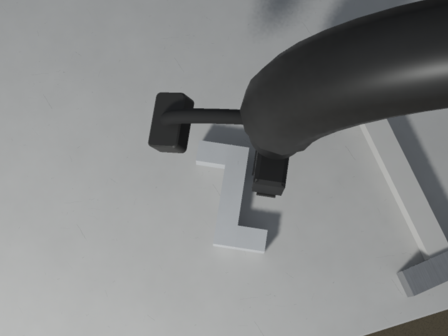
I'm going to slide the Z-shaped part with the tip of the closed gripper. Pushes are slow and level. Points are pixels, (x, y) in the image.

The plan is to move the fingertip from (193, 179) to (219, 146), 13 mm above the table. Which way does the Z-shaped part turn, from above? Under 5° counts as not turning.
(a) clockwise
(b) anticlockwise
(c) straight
a
